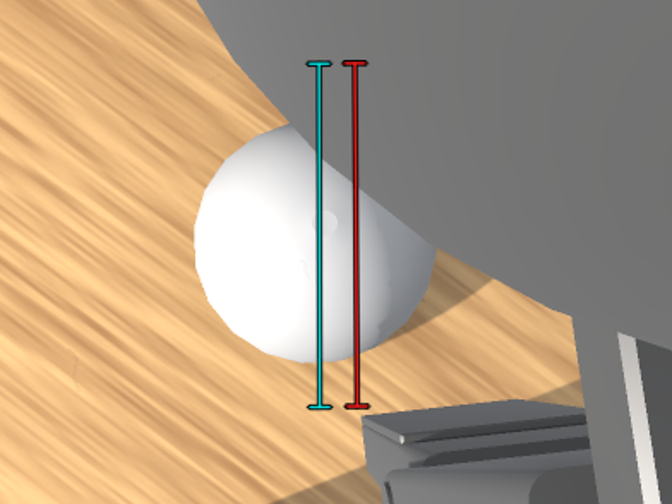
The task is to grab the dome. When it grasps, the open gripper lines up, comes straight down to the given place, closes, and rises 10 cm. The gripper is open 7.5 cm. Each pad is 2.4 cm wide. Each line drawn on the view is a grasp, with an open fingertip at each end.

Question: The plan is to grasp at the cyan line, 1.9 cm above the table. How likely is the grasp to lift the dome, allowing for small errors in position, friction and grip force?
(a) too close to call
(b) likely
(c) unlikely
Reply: c
